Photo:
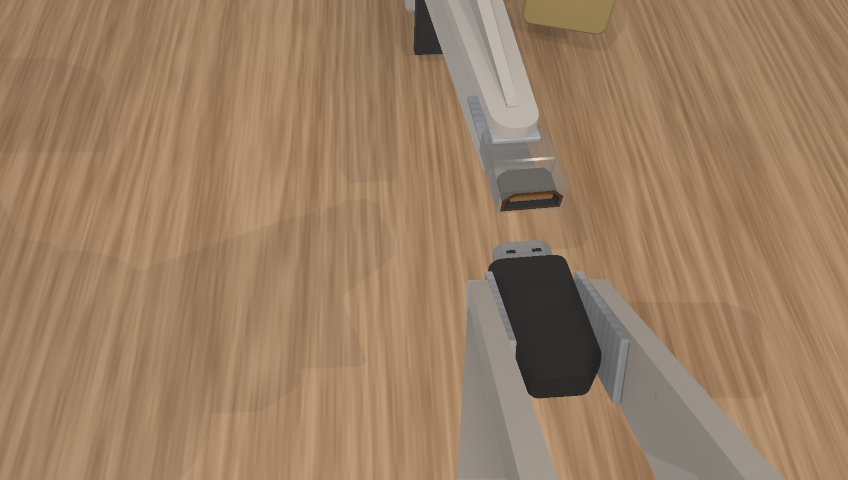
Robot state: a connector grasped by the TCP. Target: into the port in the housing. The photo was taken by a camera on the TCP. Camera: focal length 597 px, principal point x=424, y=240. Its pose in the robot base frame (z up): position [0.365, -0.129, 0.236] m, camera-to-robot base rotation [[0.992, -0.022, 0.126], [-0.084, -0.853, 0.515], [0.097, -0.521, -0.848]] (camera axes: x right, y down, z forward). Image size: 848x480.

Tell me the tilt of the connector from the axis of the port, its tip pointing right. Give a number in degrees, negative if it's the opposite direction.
0

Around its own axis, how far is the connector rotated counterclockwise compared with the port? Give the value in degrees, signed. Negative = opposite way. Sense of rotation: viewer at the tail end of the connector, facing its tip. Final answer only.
5

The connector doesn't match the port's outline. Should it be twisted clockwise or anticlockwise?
clockwise

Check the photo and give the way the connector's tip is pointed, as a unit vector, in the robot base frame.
[0.09, 0.91, -0.41]

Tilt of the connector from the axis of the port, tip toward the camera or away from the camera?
away

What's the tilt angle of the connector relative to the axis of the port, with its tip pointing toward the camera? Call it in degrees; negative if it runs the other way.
-20

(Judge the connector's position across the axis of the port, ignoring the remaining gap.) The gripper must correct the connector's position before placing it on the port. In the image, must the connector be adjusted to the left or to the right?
To the right

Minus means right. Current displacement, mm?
6.3 mm

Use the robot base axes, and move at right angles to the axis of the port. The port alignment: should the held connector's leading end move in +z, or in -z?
+z

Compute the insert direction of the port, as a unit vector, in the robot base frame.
[-0.05, 0.99, -0.11]

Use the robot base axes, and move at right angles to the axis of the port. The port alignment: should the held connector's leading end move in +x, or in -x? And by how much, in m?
+x, 0.0052 m

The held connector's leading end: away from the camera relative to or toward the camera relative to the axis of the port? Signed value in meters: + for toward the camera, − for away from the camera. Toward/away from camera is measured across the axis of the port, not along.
-0.0014

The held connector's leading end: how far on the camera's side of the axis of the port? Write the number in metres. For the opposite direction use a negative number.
-0.0014

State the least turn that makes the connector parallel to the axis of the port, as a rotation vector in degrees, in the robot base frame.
[18, 2, 8]
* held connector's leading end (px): x=520, y=248
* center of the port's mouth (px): x=532, y=200
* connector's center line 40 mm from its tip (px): x=554, y=368
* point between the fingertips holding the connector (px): x=531, y=297
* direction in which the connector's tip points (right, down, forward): [-0.03, -0.56, 0.83]

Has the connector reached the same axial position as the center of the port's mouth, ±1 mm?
no
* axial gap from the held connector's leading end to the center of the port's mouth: 0.0120 m
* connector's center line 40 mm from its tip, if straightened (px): x=566, y=402
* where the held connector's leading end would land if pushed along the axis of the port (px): x=509, y=211
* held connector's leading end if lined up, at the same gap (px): x=544, y=237
